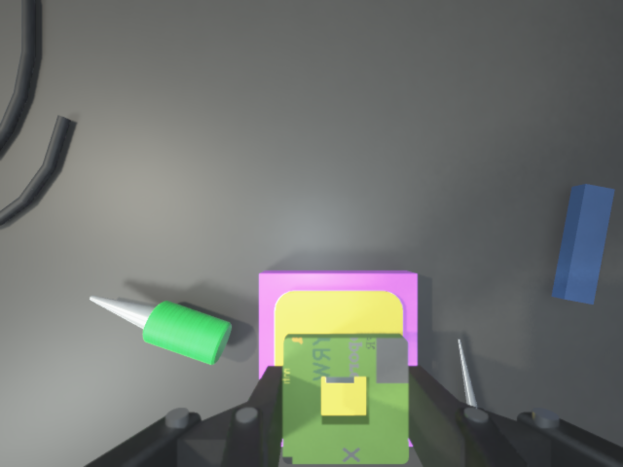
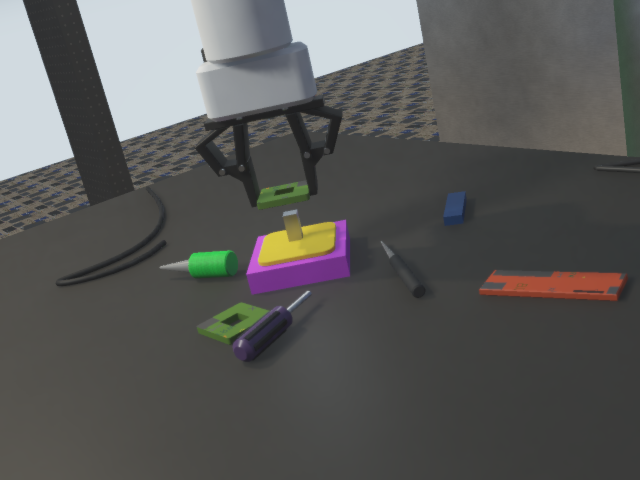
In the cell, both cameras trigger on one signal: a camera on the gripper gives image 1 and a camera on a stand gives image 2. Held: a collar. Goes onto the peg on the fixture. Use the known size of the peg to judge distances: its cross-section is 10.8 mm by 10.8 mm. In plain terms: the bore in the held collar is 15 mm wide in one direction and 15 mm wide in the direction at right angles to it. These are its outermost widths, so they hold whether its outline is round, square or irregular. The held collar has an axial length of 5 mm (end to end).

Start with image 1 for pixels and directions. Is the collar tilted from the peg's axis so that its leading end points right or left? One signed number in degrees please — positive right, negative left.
0
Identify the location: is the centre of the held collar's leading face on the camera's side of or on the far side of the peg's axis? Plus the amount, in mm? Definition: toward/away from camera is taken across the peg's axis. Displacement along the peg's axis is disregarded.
Far side, 1.7 mm
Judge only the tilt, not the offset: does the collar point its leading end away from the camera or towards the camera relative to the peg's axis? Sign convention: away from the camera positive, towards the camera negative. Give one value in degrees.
0
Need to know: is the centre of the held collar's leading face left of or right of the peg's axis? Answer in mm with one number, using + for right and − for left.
-0.6
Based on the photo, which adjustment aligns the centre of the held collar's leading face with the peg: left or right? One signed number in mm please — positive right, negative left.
0.6
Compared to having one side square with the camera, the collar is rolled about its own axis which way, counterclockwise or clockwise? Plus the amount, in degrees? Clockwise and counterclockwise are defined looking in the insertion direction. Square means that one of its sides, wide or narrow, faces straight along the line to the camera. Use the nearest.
Clockwise, 13 degrees
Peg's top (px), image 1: (340, 369)
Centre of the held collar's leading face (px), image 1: (343, 392)
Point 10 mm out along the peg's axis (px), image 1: (343, 382)
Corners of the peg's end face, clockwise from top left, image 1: (325, 354), (354, 354), (354, 383), (325, 383)
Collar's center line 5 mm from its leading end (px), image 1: (345, 400)
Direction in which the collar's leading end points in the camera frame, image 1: [0.00, 0.01, 1.00]
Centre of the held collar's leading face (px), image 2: (285, 197)
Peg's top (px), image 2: (290, 212)
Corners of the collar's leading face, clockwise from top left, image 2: (263, 195), (312, 185), (309, 200), (257, 210)
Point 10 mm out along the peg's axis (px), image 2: (287, 200)
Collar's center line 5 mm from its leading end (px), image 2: (284, 191)
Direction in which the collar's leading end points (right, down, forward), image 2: [0.21, 0.92, 0.32]
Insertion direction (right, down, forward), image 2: [0.21, 0.92, 0.33]
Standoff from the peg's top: 13.2 mm
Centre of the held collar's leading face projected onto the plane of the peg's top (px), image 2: (289, 213)
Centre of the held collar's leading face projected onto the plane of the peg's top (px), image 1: (339, 373)
